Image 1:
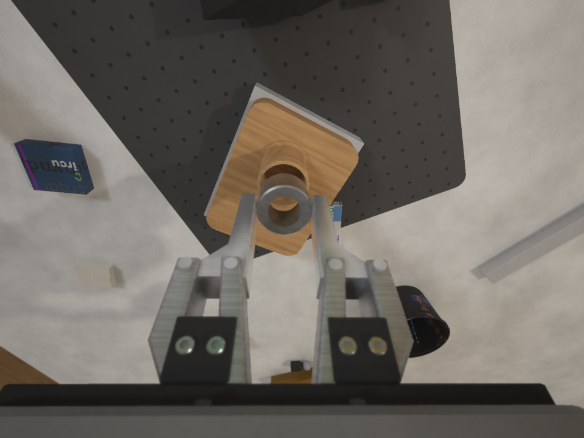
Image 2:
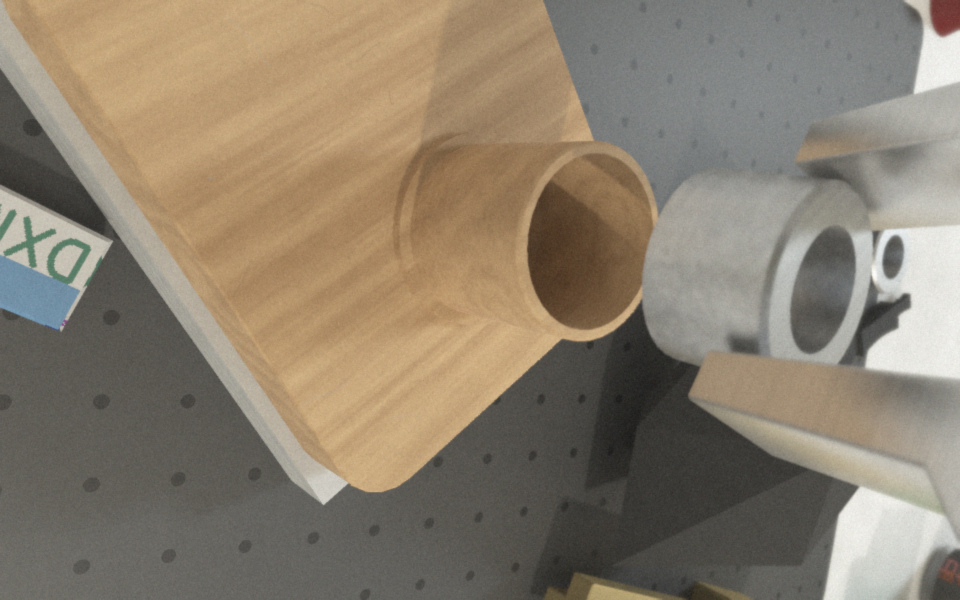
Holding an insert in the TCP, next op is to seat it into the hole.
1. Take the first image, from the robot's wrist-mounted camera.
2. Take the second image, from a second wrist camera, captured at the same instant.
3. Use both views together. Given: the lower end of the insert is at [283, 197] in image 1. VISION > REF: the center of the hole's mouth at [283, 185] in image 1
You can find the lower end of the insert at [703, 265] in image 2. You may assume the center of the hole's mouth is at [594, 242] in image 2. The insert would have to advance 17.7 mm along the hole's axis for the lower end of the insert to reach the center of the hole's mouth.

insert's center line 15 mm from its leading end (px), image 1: [284, 210]
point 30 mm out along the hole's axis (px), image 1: [283, 214]
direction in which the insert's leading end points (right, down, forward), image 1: [-0.05, -0.47, 0.88]
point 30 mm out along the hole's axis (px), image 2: [782, 264]
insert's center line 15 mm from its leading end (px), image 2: [815, 288]
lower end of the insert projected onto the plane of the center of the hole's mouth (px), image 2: [603, 252]
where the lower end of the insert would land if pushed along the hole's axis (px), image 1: [283, 181]

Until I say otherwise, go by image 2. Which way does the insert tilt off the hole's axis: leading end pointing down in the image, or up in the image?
up

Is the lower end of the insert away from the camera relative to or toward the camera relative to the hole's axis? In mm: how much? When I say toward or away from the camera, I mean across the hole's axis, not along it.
away, 2 mm

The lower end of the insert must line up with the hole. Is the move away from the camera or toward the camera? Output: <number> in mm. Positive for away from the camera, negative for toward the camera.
-2

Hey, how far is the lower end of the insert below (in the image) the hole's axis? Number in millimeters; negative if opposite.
1

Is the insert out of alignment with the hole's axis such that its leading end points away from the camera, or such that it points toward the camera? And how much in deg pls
toward, 3.9 deg

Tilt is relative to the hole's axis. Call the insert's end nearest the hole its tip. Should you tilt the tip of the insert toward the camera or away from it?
away
